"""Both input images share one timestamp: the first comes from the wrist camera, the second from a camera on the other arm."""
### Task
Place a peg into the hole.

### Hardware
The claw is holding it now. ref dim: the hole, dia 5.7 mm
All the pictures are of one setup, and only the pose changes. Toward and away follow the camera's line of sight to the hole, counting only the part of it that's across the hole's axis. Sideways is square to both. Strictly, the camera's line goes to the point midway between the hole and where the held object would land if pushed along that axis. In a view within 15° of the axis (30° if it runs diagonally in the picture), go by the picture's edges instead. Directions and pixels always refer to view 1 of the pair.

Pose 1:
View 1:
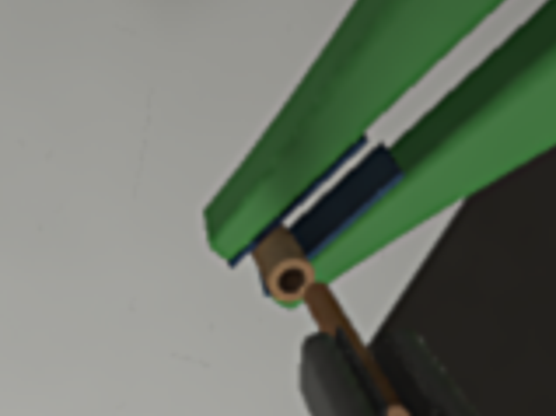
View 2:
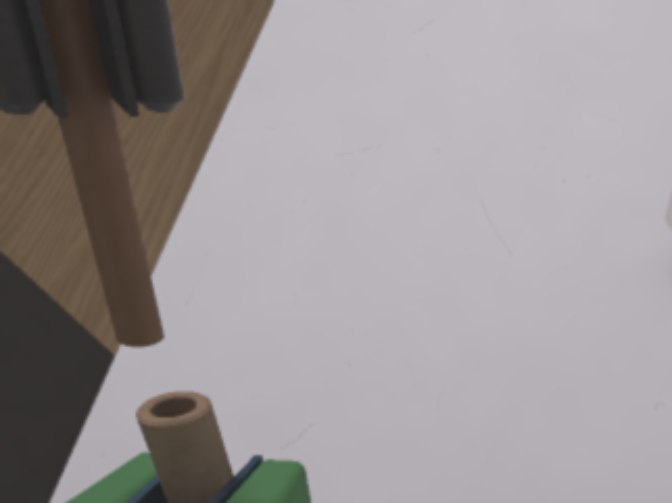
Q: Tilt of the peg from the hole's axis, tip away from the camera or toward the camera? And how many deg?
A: away, 6 degrees

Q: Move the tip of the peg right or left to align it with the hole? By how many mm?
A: left, 2.6 mm

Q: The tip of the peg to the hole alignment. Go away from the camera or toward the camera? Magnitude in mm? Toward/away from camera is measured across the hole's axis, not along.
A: away, 1.6 mm
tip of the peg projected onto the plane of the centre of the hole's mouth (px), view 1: (300, 267)

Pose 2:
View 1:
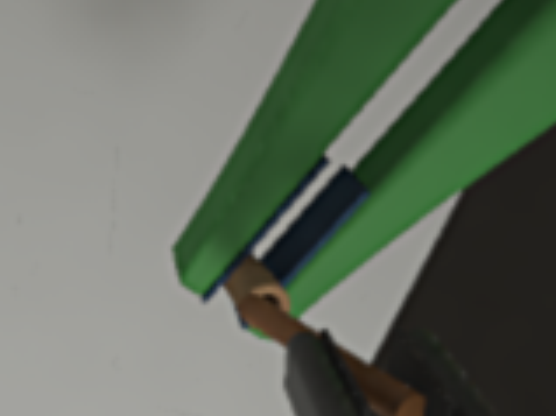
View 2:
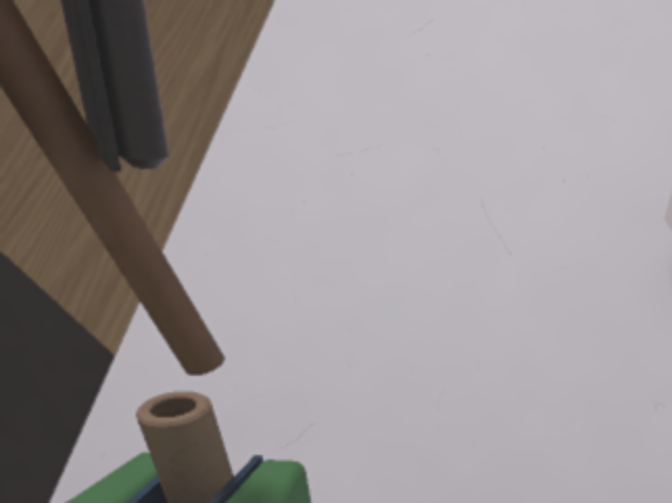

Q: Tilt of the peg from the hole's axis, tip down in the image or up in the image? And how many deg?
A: down, 2 degrees

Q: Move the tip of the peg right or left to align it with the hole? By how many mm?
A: right, 5.0 mm

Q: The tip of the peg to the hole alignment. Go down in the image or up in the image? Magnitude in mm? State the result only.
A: down, 3.1 mm
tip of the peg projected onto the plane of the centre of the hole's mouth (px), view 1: (242, 294)

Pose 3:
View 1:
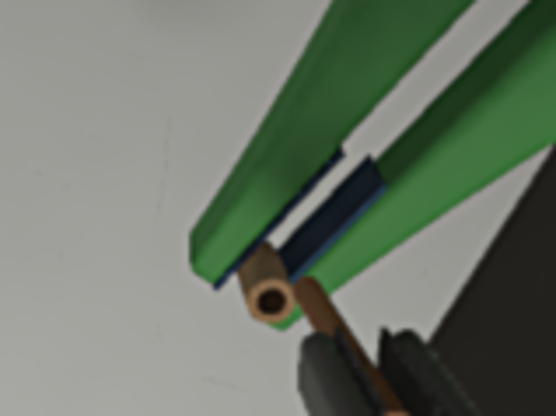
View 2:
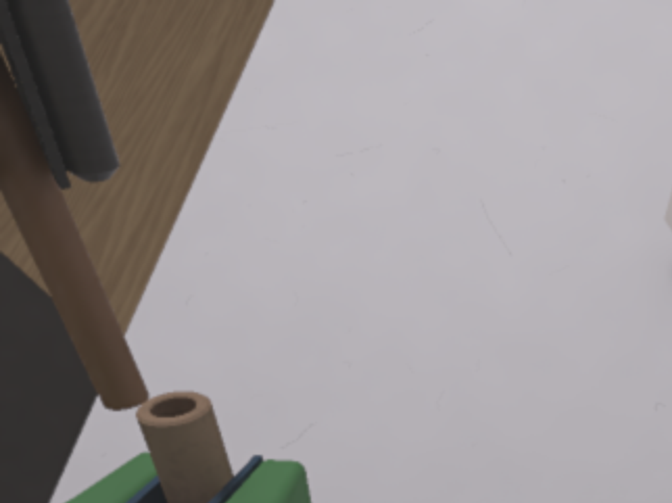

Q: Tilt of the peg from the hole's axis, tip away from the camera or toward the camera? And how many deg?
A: toward, 2 degrees

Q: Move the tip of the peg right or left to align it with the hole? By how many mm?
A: left, 6.7 mm

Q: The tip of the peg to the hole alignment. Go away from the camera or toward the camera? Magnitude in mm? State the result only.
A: away, 2.1 mm
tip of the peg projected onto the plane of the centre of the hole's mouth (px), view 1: (301, 278)

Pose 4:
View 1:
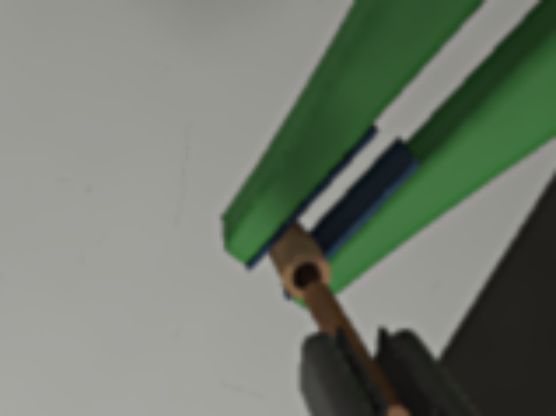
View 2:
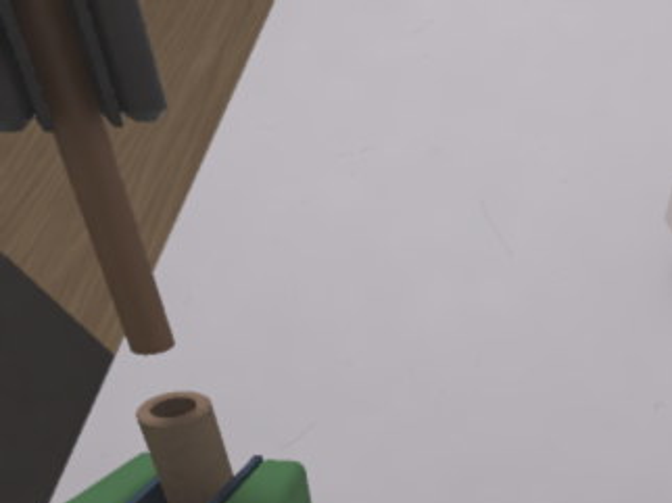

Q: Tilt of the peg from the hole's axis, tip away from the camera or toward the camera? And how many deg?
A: 0 degrees

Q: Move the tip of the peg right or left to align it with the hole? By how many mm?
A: 0.0 mm

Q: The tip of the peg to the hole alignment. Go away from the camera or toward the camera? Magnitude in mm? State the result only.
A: 0.0 mm
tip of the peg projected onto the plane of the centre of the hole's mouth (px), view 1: (307, 277)
